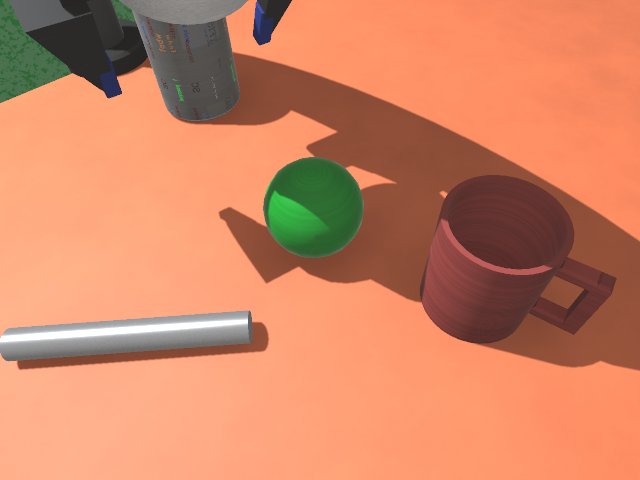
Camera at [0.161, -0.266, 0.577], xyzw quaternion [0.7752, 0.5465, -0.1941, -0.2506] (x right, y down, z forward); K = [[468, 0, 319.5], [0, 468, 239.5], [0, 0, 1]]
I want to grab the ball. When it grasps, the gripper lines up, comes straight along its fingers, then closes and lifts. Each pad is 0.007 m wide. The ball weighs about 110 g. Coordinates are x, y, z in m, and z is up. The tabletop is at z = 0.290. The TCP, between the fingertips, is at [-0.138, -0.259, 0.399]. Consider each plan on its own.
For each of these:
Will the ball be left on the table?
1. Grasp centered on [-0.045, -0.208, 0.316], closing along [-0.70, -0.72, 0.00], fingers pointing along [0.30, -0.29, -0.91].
No
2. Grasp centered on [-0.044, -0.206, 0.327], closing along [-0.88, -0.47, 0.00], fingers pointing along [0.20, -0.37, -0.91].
No
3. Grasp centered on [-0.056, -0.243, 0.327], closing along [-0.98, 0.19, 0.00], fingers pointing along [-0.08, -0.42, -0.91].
Yes
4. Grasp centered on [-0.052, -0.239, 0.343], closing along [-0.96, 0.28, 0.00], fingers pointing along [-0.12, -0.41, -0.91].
Yes
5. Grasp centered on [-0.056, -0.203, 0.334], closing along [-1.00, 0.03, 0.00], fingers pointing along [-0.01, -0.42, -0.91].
No
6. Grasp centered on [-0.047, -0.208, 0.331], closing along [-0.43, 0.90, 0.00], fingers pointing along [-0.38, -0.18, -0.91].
No
